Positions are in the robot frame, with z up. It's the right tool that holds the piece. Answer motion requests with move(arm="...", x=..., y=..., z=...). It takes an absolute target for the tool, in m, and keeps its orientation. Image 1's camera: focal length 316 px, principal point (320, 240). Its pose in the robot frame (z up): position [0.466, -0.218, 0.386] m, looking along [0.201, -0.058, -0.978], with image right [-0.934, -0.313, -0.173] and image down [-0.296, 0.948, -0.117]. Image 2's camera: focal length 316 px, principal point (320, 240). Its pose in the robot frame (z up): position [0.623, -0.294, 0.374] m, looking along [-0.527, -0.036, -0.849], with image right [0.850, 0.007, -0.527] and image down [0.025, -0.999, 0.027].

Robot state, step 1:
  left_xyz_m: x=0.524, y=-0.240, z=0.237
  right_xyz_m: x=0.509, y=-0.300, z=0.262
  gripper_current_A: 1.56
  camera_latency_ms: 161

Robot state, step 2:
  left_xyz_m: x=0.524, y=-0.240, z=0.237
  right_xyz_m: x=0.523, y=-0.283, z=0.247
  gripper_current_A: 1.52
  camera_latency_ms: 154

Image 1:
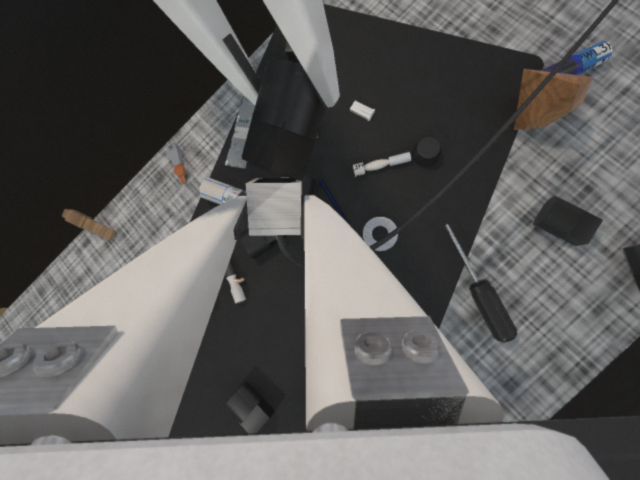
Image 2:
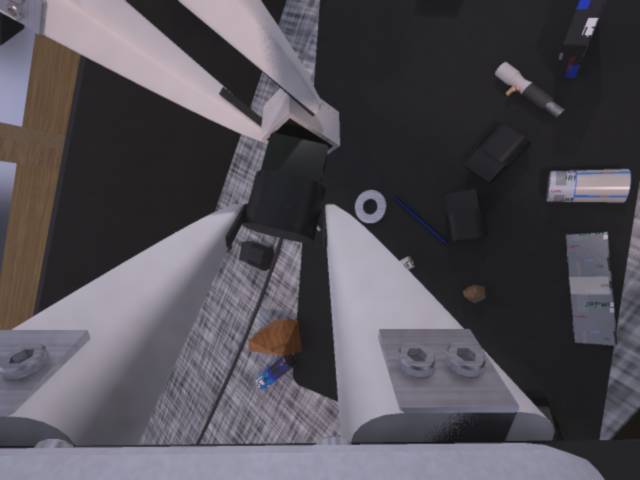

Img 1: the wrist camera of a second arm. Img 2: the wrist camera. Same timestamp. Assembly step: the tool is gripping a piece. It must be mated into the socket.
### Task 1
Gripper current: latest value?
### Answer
1.52 A

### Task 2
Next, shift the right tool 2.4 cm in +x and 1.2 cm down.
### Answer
move(arm="right", x=0.547, y=-0.283, z=0.235)
